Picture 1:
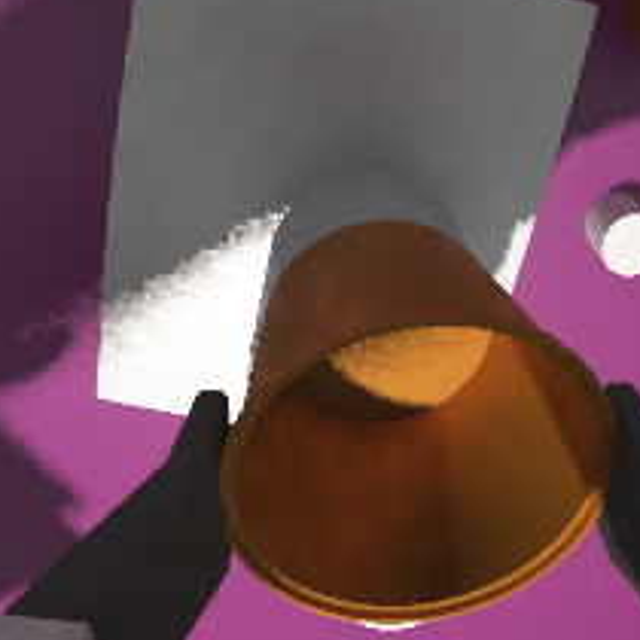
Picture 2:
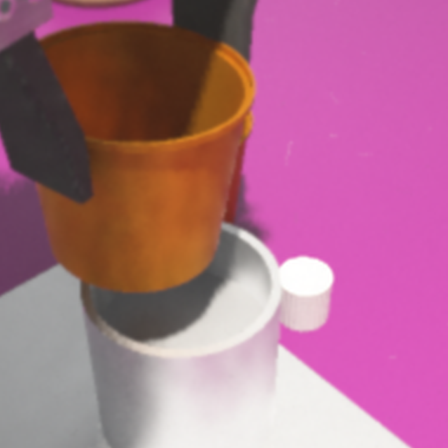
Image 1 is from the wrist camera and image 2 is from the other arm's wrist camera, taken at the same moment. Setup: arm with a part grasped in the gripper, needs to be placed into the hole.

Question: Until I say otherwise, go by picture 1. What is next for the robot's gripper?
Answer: Swing the part's rear end 5° left, pivoting on its leading end. Move the part 0.0019 m left and 0.0167 m away from the camera. Then slide it straight in.
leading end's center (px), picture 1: (381, 329)
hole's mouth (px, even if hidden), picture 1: (376, 379)
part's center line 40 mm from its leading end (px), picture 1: (414, 457)
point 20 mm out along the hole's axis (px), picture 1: (381, 433)
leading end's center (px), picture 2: (134, 237)
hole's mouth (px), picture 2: (181, 282)
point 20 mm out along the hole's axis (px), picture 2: (178, 227)
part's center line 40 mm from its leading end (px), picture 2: (133, 111)
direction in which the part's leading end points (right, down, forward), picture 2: [-0.07, 0.69, 0.72]
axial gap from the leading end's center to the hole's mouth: 0.0077 m
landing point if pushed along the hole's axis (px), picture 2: (136, 257)
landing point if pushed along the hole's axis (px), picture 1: (379, 311)

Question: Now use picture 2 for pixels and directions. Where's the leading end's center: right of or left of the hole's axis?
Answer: left

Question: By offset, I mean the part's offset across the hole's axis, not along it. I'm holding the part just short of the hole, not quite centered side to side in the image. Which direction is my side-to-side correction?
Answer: Rightward.
